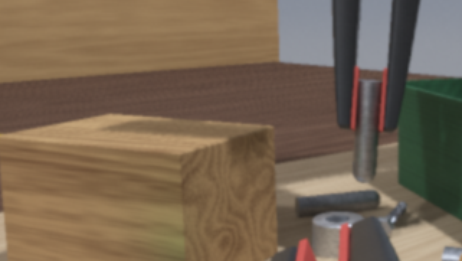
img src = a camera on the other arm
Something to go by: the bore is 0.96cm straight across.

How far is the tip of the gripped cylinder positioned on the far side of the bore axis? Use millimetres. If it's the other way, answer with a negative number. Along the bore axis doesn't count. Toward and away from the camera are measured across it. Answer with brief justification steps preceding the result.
Tip at (363, 182), bore at (337, 218)
Gap along the axis ≈ 13.9 mm
Pushed straight in, it lands at (364, 217)
Its miss has a component of 0.8 px away from the camera
Scale that way ≈ 0.75 px/mm
Offset = 0.8 / 0.75 = 1.1 mm
Answer: 1.1
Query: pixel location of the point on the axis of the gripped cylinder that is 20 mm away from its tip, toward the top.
(367, 131)
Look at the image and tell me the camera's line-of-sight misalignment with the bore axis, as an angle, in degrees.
73
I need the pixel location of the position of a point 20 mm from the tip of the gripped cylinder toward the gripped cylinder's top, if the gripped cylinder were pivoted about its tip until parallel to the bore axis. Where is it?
(363, 132)
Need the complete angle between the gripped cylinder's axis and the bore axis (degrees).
5
